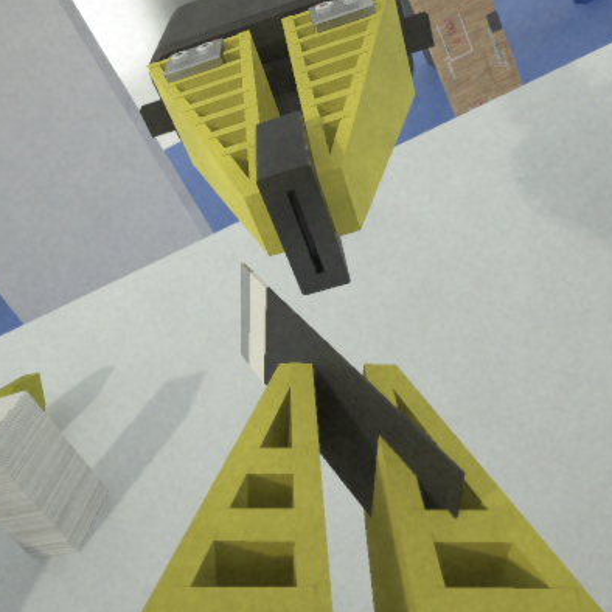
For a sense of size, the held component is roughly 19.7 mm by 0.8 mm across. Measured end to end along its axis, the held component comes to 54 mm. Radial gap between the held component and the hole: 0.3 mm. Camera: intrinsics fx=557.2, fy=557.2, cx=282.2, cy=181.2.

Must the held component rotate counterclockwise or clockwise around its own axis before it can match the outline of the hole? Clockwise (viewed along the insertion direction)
counterclockwise

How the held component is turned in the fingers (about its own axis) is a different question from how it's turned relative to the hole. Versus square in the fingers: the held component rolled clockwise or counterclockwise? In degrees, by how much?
0 degrees

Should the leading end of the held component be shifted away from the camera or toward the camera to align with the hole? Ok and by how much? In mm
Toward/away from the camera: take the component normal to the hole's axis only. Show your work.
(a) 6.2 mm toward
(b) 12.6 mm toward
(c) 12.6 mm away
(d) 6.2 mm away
Tip at [242, 309], hole at [306, 234]
Gap along the axis ≈ 5.8 mm
Pushed straight in, it lands at [242, 289]
Its miss has a component of 50.4 px away from the camera
Scale that way ≈ 4.01 px/mm
Offset = 50.4 / 4.01 = 12.6 mm
=> b

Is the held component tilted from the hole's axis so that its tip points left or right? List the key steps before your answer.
Tip at [242, 309]
30 mm back along its center line: [329, 406]
If it were straight, that would be at [239, 456]
The difference has a component of 92.6 px right
At about 6.83 px/mm, that's 92.6 / 6.83 = 13.6 mm
Its back end leans asin(13.6 / 30) = 27° that way, so its tip points left
=> left

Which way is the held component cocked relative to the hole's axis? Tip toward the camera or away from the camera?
away

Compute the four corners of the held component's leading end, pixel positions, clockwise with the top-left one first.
[240, 263], [244, 263], [244, 352], [240, 353]

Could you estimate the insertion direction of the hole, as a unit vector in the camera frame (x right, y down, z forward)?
[-0.05, -0.51, 0.86]

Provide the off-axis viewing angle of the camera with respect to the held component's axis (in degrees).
40 degrees

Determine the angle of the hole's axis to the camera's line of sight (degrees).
37 degrees

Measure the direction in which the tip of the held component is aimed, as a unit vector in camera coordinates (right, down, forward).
[-0.49, -0.29, 0.82]

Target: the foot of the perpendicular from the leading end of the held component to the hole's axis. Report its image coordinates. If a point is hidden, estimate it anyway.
[309, 254]

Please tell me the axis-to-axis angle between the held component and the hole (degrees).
29 degrees
